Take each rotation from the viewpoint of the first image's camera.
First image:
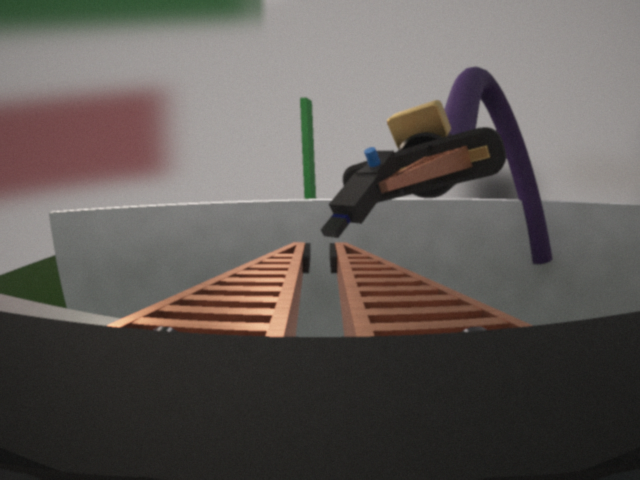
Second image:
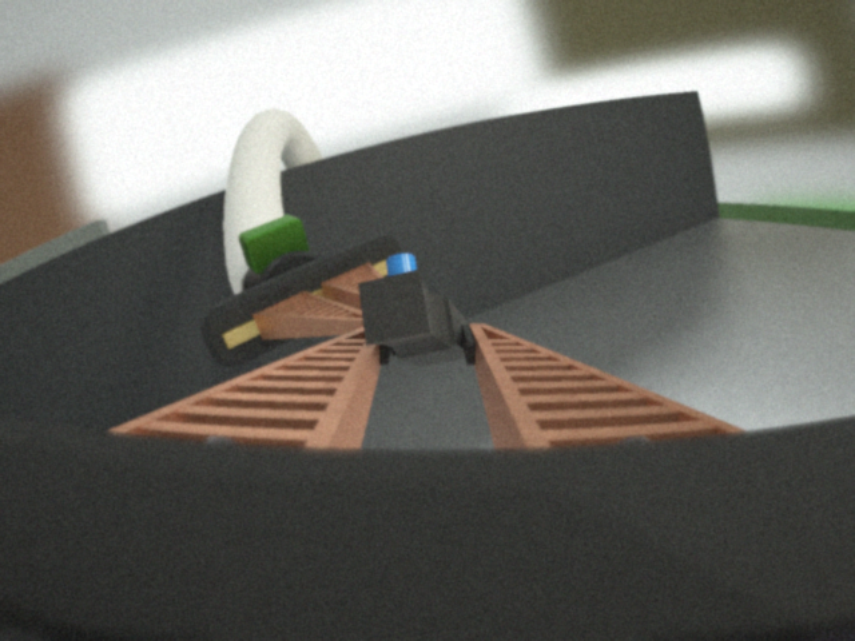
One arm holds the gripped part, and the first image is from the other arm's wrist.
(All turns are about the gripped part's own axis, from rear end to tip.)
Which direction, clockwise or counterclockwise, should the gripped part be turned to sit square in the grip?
counterclockwise
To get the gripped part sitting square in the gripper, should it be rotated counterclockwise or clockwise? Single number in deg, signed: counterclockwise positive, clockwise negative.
+9
